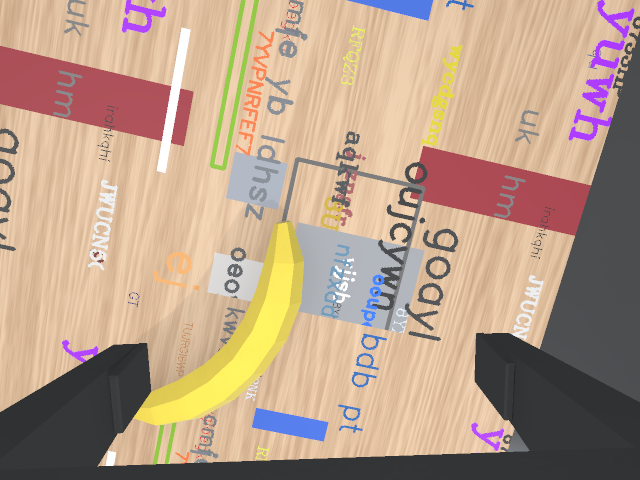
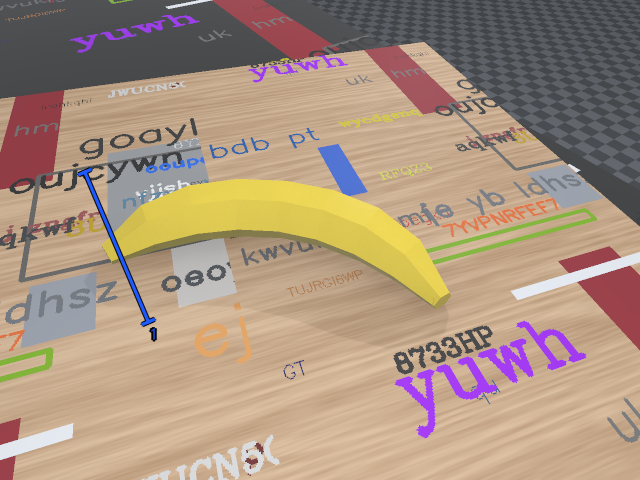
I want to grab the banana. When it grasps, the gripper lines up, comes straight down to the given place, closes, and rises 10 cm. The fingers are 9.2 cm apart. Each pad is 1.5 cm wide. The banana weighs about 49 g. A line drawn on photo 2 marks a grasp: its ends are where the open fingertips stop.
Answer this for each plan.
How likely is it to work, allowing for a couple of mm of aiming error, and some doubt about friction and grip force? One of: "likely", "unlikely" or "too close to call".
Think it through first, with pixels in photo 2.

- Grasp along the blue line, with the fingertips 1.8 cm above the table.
Open fingertips: (84, 172) and (148, 321)
Way in: clear.
Between the pads: nothing. They close 0.4 cm short of it.
Answer: unlikely
